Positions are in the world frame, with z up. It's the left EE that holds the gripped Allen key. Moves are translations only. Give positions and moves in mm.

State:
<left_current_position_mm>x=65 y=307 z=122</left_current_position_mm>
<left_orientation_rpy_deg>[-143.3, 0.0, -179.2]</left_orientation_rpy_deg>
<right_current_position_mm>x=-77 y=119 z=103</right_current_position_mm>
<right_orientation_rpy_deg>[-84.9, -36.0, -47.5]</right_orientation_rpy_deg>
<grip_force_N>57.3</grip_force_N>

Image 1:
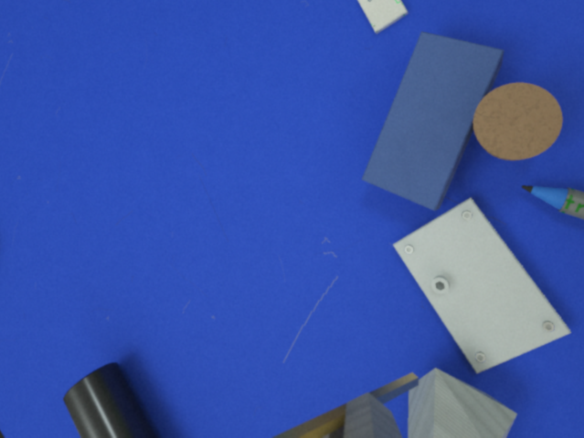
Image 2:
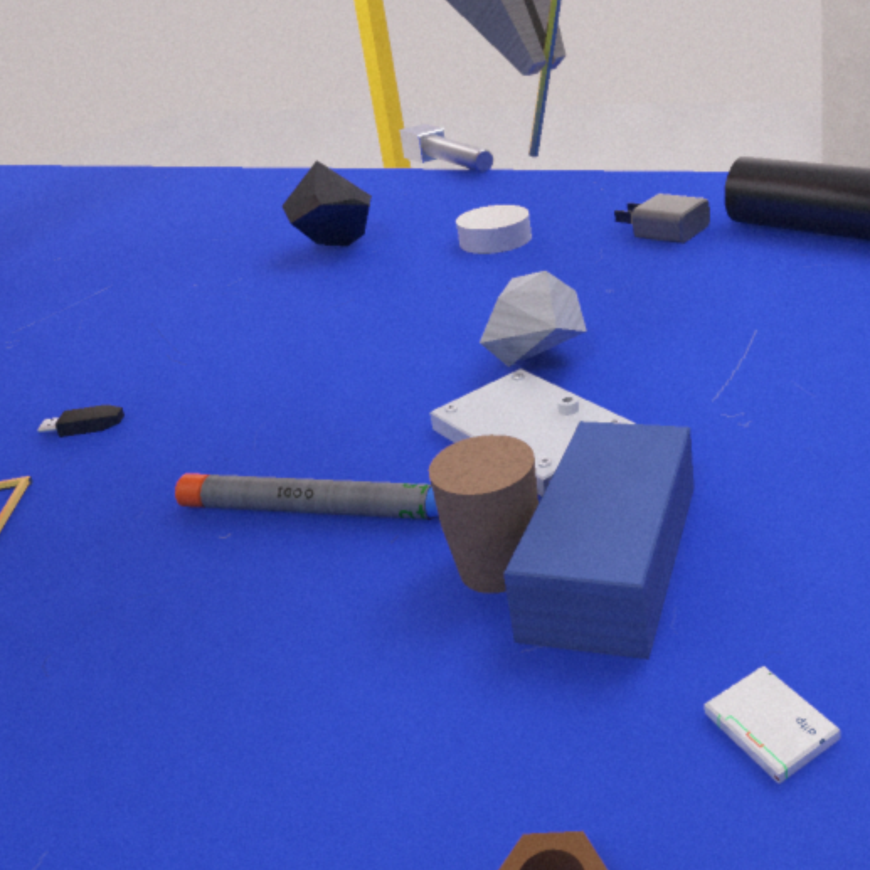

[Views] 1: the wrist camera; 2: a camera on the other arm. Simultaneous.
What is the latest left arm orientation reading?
[-143.3, 0.0, -179.2]
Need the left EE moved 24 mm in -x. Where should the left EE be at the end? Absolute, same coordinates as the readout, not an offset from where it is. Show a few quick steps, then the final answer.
Now at x=65 y=307 z=122
Move by x=-24 y=0 z=0
x: 65 - 24 = 41
y: 307 + 0 = 307
z: 122 + 0 = 122
=> x=41 y=307 z=122
